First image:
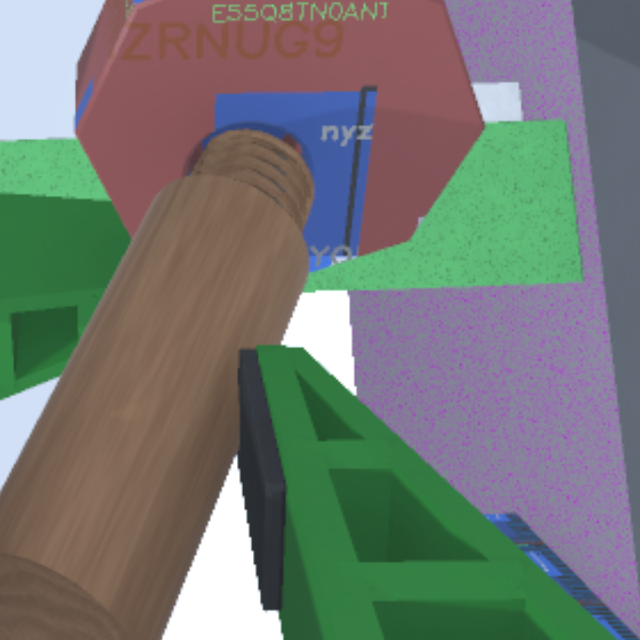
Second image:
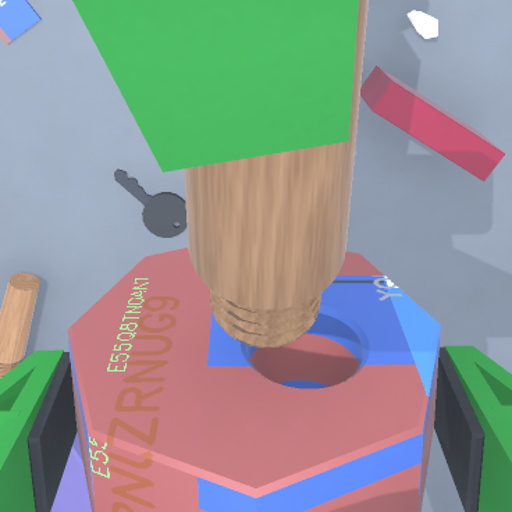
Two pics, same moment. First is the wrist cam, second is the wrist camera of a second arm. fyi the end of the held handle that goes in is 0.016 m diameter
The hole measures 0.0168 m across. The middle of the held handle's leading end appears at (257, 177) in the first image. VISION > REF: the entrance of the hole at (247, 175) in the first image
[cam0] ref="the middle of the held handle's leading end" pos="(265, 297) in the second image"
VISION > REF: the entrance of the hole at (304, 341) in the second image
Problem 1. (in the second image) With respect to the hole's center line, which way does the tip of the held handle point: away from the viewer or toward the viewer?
away
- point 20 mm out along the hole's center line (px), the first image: (270, 279)
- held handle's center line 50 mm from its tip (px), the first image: (105, 504)
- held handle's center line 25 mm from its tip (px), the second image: (267, 176)
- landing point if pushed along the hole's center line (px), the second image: (266, 342)
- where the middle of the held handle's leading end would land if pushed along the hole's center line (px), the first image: (249, 143)
